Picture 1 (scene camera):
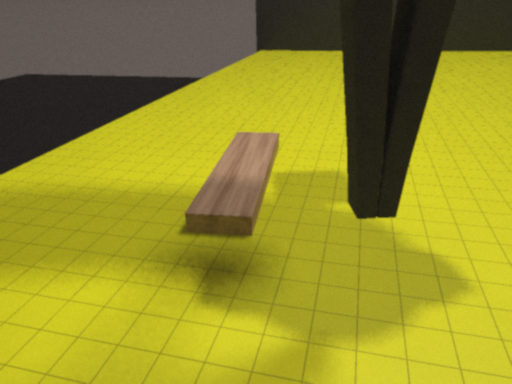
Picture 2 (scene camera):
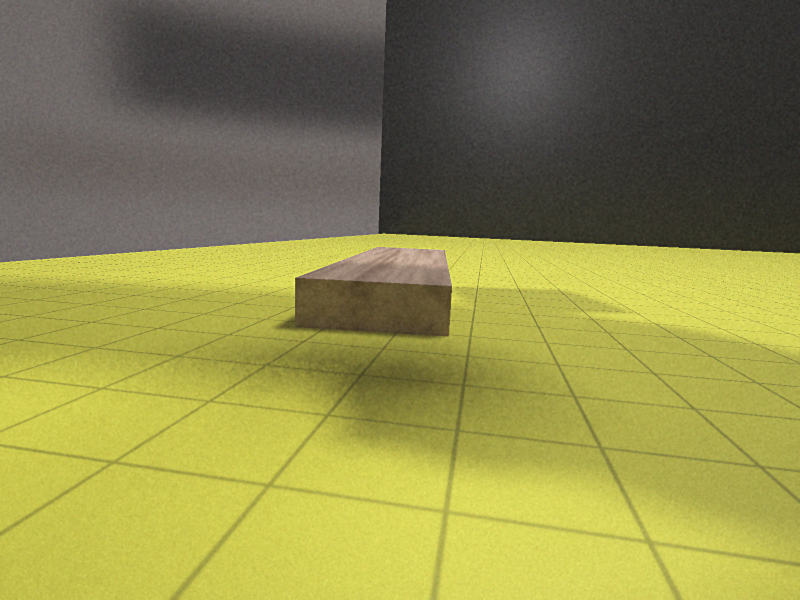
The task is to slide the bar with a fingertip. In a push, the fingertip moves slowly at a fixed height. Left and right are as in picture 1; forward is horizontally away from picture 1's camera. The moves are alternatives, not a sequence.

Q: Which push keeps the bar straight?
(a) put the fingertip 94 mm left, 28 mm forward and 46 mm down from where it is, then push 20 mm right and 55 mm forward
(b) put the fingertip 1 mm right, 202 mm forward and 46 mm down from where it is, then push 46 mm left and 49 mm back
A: (a)

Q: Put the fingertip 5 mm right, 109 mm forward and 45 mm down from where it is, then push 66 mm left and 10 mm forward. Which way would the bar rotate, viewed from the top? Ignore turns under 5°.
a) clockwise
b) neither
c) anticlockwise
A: a

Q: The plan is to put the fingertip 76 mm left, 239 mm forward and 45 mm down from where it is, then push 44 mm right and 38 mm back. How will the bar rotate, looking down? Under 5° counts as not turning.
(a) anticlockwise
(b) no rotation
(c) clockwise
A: c

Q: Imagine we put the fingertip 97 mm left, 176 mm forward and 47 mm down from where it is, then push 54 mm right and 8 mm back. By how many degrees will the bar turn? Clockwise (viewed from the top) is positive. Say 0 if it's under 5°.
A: 22

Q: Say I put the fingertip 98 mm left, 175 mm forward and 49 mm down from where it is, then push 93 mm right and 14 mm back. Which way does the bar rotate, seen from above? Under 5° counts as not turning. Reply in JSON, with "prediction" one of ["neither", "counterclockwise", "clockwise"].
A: {"prediction": "clockwise"}

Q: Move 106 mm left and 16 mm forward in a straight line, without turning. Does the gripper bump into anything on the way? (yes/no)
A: no

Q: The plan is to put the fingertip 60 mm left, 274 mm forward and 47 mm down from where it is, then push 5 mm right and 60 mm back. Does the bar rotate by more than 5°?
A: No

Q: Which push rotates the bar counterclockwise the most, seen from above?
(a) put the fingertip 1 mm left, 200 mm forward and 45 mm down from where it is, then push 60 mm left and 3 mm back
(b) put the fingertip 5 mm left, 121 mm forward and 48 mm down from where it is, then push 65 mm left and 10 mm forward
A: (a)

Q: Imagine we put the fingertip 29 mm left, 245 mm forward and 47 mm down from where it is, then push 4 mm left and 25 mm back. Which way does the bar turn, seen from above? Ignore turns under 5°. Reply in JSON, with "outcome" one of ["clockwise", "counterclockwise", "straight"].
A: {"outcome": "straight"}
